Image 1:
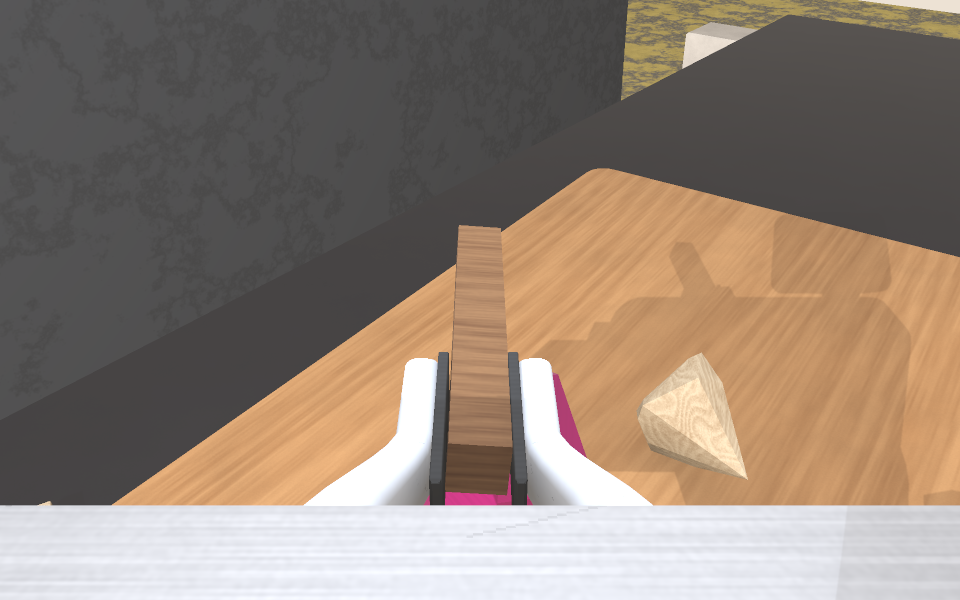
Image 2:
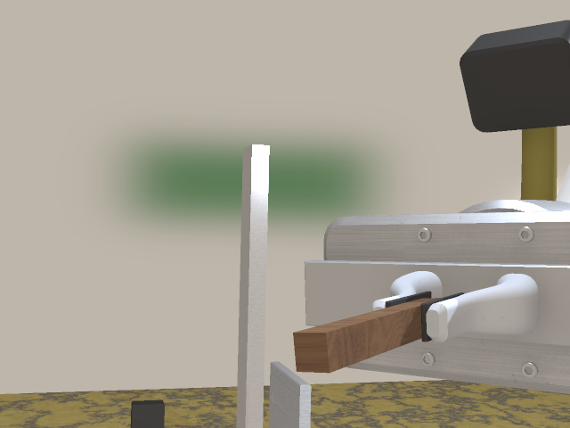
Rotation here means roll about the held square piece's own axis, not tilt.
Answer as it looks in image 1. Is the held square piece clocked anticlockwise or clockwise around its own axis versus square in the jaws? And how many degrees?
clockwise, 4°
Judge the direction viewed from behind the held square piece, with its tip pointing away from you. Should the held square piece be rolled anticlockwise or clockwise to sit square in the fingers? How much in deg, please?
anticlockwise, 4°
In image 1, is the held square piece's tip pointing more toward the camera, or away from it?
away
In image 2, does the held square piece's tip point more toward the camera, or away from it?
toward
